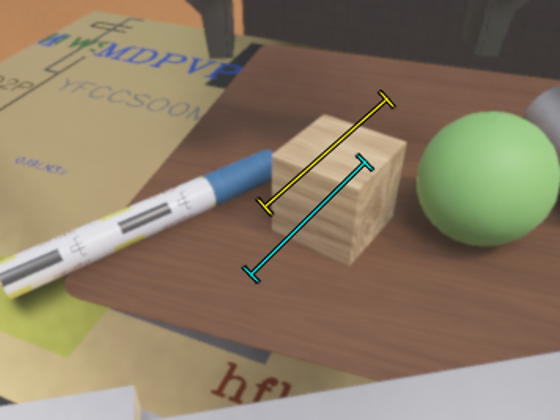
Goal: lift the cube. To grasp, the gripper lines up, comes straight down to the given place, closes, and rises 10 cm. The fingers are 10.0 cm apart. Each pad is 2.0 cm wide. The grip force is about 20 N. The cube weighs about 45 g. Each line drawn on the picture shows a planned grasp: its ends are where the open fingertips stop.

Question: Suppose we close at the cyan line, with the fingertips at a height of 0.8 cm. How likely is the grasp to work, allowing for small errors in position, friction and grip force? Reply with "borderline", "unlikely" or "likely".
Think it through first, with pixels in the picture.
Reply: Open fingertips: (251, 274) and (364, 162)
Way in: clear.
The fingers overlap it by 3.4 cm from their tips.
Width at the pads: 4.2 cm
Once gripped, the pads press on it head-on.
Weight: about 45 g
Center of mass: (336, 188), 0.7 cm horizontally from the middle of where it's gripped
The pads can hold that.
Answer: likely
